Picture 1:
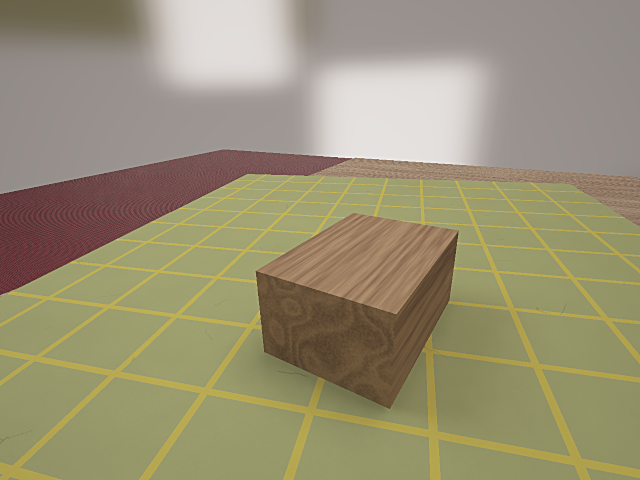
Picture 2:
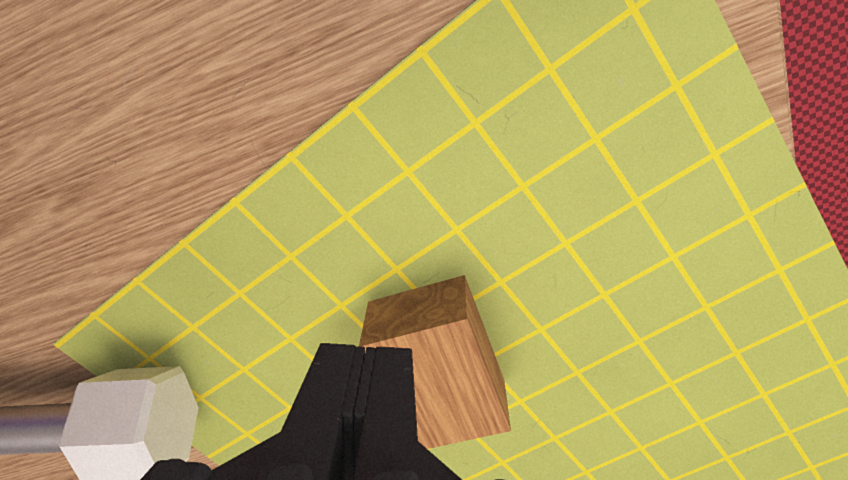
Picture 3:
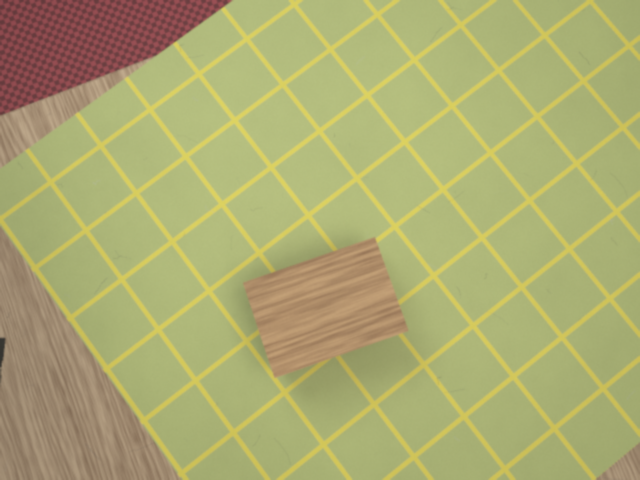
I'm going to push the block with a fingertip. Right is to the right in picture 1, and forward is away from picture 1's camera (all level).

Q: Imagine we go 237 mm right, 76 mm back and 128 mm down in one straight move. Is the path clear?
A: No.
